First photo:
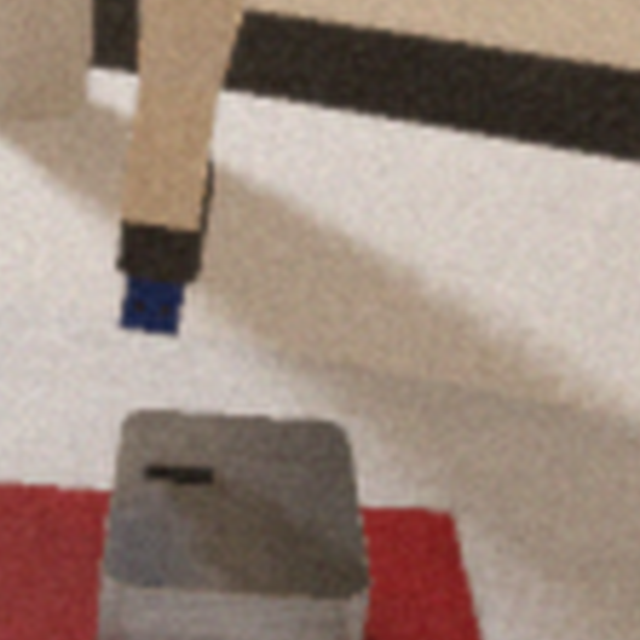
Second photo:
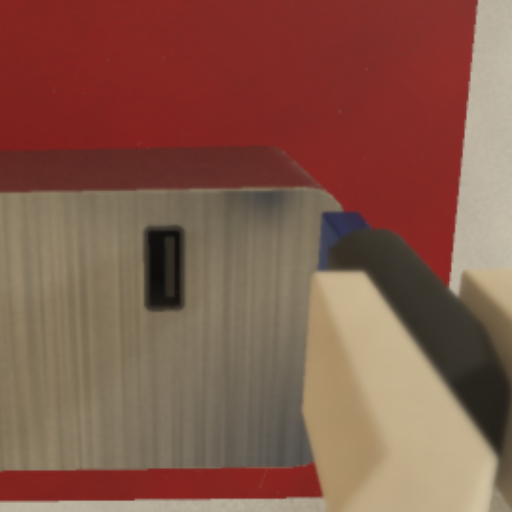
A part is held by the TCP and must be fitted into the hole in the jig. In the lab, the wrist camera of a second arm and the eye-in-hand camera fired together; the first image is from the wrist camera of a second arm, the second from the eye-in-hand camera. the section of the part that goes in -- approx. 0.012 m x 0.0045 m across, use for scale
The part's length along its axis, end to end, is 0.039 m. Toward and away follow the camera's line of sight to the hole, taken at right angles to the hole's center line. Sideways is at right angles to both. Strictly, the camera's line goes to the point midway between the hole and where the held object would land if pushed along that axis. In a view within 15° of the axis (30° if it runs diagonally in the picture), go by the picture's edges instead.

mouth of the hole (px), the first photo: (177, 474)
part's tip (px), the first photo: (148, 329)
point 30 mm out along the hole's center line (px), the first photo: (189, 333)
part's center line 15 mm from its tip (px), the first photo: (159, 260)
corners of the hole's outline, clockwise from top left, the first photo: (146, 466), (209, 471), (209, 483), (145, 478)
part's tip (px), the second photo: (336, 256)
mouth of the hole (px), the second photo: (164, 268)
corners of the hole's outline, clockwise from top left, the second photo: (148, 230), (179, 229), (179, 306), (149, 306)
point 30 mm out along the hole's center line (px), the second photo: (173, 348)
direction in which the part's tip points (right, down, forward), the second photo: [0.00, -0.36, 0.93]
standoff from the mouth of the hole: 21.0 mm
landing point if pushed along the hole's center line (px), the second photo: (301, 215)
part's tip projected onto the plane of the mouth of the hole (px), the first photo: (141, 422)

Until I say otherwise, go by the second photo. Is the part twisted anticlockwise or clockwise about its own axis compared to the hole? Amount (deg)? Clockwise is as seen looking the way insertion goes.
0°

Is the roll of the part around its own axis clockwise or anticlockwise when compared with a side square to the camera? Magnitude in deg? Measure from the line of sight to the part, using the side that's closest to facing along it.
34° clockwise

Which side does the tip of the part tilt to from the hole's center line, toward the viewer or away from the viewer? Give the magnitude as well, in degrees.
5° toward
